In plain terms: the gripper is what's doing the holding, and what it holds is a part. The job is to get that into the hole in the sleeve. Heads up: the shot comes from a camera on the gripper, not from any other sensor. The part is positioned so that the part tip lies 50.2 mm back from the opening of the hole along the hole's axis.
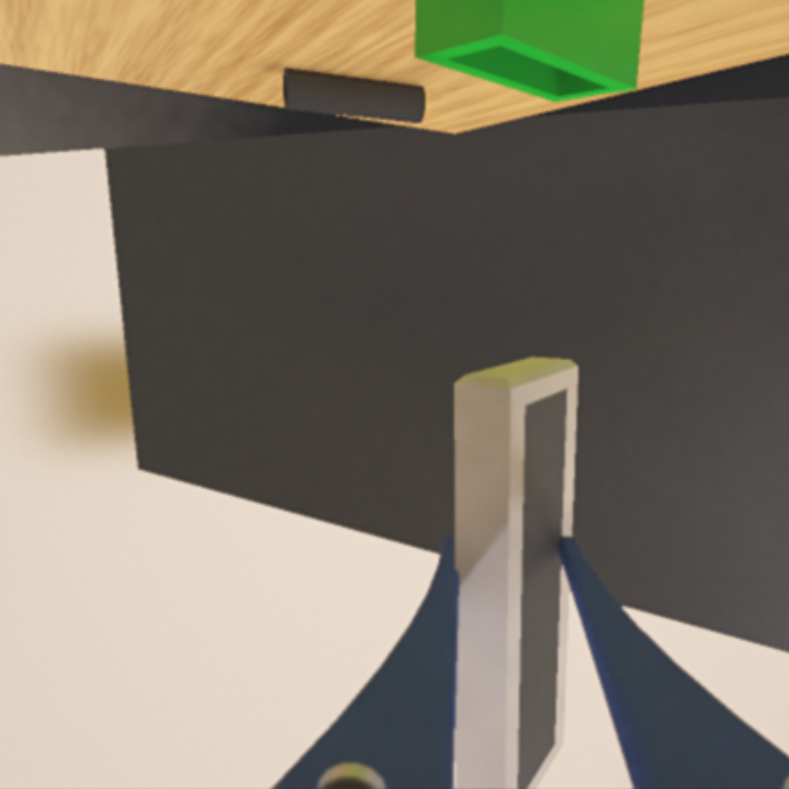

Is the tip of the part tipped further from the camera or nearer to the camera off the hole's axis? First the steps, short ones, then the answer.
Tip at [521, 366]
50 mm back along its center line: [517, 611]
If it were straight, that would be at [509, 607]
The difference has a component of 3.5 px nearer to the camera
At about 2.62 px/mm, that's 3.5 / 2.62 = 1.3 mm
Its tail end leans asin(1.3 / 50) = 1° that way, so its tip points further from the camera
Final answer: further
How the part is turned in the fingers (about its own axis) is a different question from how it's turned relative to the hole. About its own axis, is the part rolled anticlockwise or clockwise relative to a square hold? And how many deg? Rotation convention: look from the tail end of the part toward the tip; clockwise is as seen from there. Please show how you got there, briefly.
Across its tip, its midline runs from [502, 365] to [541, 368]
Square in the fingers, that would run from [500, 366] to [543, 366]
So it's rolled about 30° anticlockwise
Final answer: 30° anticlockwise
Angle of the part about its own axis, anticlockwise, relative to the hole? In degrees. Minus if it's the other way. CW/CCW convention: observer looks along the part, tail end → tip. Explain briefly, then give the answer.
Across its tip, its midline runs from [502, 365] to [541, 368]
Matched to the hole, that would run from [505, 364] to [539, 369]
So it's rolled about 13° clockwise
Final answer: -13
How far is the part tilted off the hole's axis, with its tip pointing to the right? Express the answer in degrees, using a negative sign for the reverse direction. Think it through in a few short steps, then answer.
Tip at [521, 366]
50 mm back along its center line: [517, 611]
If it were straight, that would be at [509, 607]
The difference has a component of 7.9 px to the right
At about 4.91 px/mm, that's 7.9 / 4.91 = 1.6 mm
Its tail end leans asin(1.6 / 50) = 2° that way, so its tip points to the left
Final answer: -2
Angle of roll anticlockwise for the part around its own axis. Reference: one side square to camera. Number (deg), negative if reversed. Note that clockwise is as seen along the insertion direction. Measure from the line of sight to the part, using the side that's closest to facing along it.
25
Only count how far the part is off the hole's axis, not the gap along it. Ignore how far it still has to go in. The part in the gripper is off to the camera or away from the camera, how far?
To the camera, 3.5 mm.
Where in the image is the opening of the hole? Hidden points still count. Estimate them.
[533, 74]
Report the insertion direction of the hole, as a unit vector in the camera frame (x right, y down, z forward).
[0.03, -0.97, -0.25]
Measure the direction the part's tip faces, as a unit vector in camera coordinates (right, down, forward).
[0.00, -0.98, -0.22]
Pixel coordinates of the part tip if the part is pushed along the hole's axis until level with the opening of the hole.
[537, 68]
